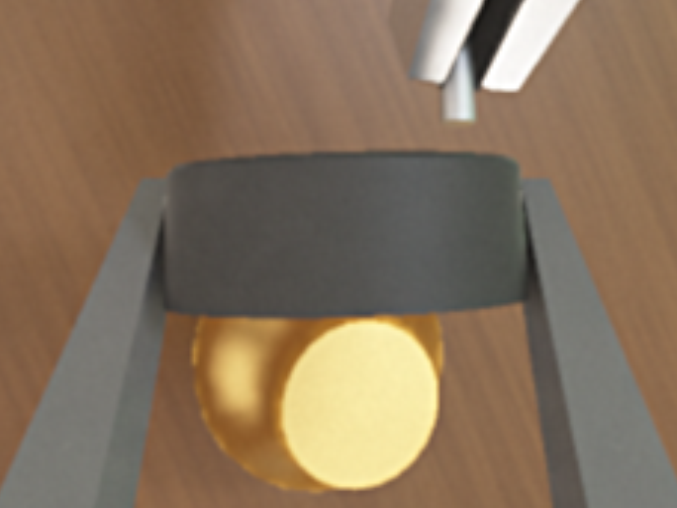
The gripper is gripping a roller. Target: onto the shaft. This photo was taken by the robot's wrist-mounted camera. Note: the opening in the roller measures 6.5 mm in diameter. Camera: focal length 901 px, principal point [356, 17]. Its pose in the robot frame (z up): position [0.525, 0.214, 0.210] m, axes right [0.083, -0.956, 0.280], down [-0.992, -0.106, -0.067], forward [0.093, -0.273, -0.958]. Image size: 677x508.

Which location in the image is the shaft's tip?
[457, 122]

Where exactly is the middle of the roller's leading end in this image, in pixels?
[343, 165]

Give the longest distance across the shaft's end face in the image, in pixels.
35 px

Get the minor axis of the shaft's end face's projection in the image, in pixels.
8 px

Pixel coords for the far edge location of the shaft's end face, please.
[456, 126]

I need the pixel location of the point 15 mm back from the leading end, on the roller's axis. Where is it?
[346, 286]

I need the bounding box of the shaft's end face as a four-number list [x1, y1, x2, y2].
[439, 118, 474, 126]

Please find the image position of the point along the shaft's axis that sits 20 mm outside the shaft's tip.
[461, 263]

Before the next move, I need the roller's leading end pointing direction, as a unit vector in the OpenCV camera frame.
[-0.03, -0.97, 0.23]

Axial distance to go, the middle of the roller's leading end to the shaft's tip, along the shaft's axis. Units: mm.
9 mm

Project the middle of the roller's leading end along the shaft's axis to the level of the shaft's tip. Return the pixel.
[344, 97]

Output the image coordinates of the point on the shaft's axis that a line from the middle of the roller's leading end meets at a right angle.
[458, 183]

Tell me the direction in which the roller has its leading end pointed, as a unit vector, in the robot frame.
[0.98, 0.07, -0.16]

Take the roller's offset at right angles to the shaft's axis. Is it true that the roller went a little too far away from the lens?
No

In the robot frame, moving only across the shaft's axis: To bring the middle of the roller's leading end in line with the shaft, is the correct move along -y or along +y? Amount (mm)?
-y, 20 mm

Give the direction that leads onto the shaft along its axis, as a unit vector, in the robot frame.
[0.97, 0.00, -0.25]

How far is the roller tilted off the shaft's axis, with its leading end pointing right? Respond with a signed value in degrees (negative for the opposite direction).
-1.8

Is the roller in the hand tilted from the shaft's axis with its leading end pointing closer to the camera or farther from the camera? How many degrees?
closer, 6.2°

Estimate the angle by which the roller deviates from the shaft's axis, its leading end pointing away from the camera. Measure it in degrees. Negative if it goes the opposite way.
-6.2

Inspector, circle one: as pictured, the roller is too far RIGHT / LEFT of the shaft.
Left

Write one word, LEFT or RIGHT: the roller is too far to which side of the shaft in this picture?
LEFT

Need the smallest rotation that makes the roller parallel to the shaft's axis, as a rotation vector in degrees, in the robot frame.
[-1, 5, -4]

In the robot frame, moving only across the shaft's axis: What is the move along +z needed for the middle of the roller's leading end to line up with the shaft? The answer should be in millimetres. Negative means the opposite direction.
-9

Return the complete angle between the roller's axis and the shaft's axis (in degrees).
6.5°
